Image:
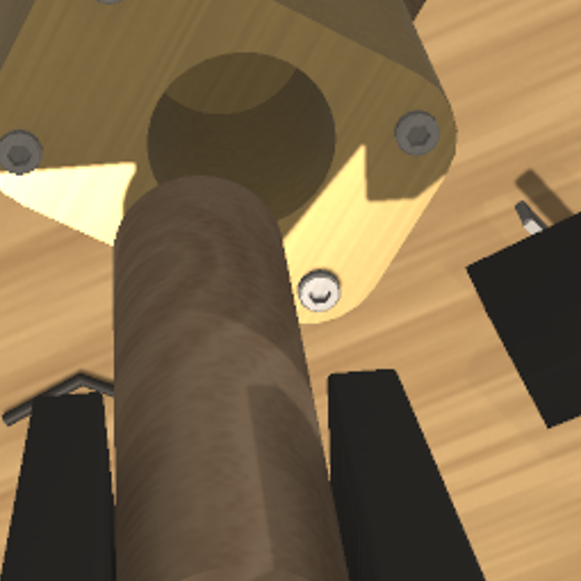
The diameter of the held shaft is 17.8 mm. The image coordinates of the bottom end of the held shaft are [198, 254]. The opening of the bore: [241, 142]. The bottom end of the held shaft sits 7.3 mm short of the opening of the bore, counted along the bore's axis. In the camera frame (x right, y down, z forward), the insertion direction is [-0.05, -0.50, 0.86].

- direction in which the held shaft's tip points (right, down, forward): [-0.05, -0.50, 0.87]
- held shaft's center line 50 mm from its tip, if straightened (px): [228, 525]
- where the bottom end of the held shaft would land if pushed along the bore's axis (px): [194, 224]

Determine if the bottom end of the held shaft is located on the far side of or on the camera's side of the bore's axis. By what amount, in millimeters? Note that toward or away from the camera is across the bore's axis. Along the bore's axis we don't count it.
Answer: far side, 8.6 mm

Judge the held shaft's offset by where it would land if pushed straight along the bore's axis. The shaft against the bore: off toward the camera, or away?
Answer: away
